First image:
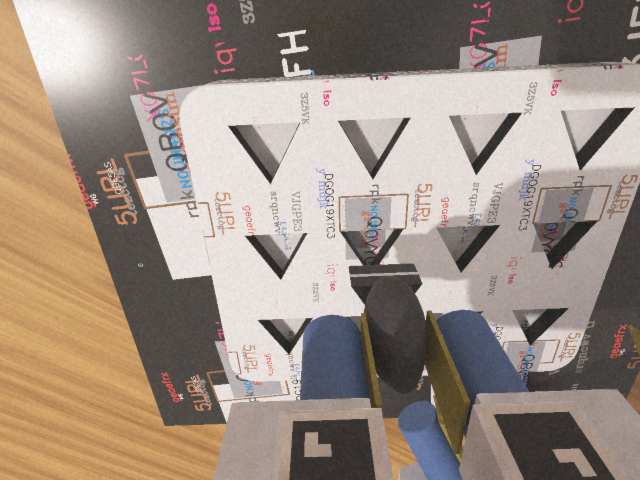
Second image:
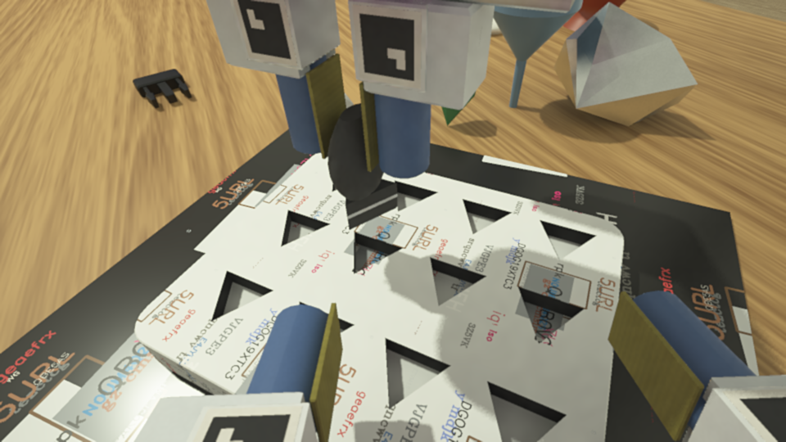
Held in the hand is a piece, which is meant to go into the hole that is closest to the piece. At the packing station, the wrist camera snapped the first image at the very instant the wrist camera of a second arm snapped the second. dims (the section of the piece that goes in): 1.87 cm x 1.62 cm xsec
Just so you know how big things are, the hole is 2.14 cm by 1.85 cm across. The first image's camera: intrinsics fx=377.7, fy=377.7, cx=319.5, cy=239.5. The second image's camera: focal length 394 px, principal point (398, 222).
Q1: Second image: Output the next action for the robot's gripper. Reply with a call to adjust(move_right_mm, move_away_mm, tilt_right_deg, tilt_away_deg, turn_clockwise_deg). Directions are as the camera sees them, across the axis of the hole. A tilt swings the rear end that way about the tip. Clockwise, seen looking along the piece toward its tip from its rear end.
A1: adjust(0.0, 0.0, 0, 0, 0)
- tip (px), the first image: (380, 279)
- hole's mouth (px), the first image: (371, 246)
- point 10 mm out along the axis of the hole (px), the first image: (375, 261)
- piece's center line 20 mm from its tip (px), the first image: (392, 324)
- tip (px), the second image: (365, 210)
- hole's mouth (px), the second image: (370, 250)
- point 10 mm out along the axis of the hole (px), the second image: (368, 231)
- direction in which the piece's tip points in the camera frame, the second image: [0.03, 0.72, 0.69]
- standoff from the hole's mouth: 20.1 mm
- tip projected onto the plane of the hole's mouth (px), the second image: (370, 250)
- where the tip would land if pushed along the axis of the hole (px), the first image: (371, 246)
